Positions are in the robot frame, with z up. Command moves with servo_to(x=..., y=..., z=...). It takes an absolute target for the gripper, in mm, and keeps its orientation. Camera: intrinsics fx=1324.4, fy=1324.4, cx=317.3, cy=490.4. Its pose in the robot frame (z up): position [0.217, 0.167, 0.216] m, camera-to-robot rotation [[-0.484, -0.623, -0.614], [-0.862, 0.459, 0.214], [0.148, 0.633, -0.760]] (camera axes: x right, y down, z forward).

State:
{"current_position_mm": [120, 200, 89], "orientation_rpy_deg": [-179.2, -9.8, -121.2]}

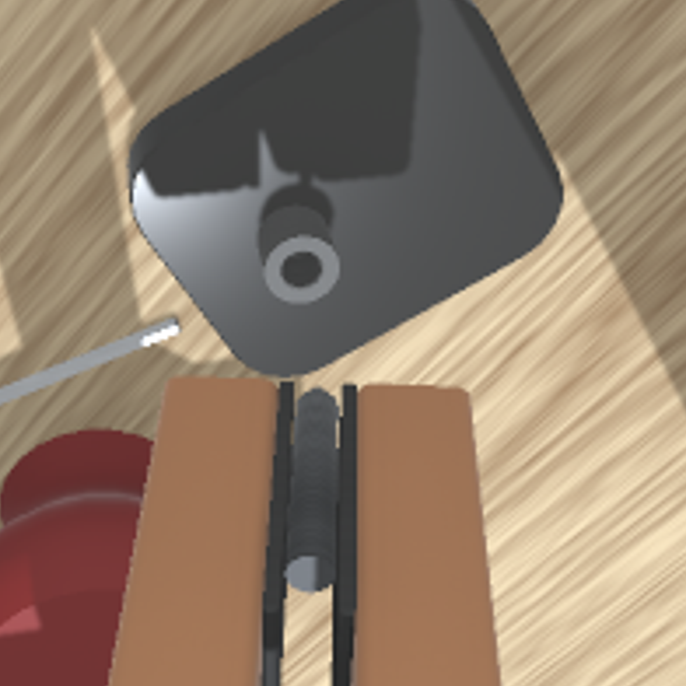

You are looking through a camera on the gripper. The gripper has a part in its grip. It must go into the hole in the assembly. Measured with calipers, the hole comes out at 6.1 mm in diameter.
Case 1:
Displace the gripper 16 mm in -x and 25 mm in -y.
servo_to(x=104, y=175, z=89)

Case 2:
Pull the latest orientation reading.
[-179.2, -9.8, -121.2]

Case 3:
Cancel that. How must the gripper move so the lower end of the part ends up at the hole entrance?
servo_to(x=121, y=197, z=61)
